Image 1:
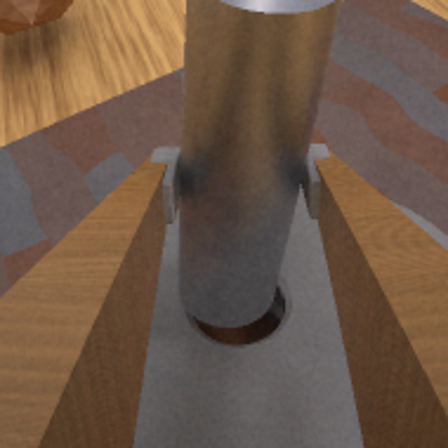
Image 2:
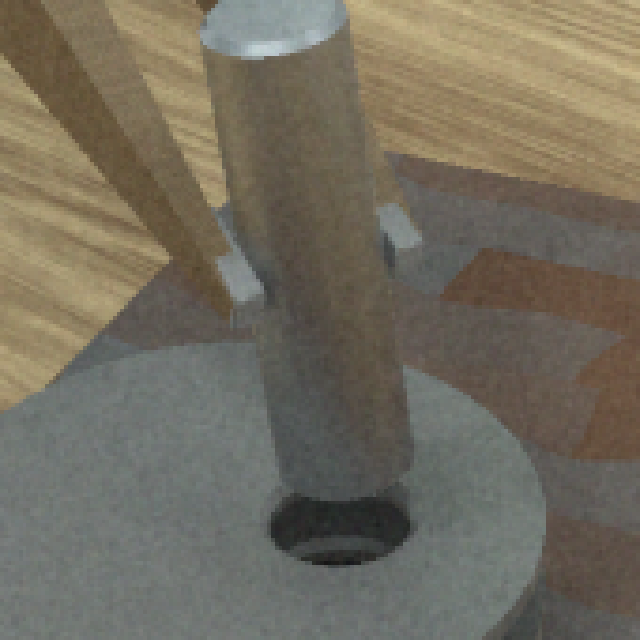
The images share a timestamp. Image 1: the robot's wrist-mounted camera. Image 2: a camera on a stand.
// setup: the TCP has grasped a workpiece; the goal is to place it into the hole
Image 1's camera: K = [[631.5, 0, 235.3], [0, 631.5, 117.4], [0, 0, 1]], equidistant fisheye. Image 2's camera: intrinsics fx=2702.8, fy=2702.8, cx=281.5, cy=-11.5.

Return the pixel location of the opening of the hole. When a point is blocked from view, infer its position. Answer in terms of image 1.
(238, 301)
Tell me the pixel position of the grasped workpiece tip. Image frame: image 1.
(225, 289)
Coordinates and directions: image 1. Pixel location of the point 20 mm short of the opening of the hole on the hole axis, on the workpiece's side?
(236, 262)
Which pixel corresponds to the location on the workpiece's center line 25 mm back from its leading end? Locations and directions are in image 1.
(232, 239)
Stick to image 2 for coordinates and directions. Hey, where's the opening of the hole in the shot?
(339, 515)
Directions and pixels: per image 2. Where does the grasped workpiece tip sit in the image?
(347, 465)
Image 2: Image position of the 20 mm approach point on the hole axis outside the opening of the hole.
(337, 435)
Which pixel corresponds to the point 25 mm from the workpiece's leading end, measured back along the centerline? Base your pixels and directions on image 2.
(330, 365)
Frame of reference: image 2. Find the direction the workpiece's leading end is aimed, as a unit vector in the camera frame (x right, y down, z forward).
[0.15, 0.88, 0.44]
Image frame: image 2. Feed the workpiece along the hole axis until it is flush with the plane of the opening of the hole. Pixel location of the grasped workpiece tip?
(348, 504)
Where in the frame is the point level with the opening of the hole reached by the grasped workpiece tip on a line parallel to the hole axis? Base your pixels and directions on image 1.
(227, 307)
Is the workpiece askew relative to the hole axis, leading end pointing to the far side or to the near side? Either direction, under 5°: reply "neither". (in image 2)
neither
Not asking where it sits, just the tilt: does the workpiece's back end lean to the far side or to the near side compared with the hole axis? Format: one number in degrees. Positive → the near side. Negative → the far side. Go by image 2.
1
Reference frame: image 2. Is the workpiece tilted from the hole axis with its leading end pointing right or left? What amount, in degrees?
6° right
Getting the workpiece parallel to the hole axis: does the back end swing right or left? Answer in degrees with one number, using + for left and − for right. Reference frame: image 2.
-6
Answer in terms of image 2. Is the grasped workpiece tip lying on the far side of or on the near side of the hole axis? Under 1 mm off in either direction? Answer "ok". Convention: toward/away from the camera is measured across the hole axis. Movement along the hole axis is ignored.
Far side
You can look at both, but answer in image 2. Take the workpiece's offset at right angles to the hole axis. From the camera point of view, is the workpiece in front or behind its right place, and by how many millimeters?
Behind, 3.7 mm
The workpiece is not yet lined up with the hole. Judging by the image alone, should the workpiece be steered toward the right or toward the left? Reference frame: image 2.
Toward the left
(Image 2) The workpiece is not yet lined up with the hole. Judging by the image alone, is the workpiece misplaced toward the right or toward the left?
Toward the right
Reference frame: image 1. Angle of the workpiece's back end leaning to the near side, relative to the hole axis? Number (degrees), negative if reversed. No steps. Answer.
2
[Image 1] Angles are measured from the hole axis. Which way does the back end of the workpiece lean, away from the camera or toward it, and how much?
Toward the camera, 2 degrees.
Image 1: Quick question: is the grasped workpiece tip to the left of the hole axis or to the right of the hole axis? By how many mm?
3.5 mm left
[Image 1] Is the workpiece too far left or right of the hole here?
left
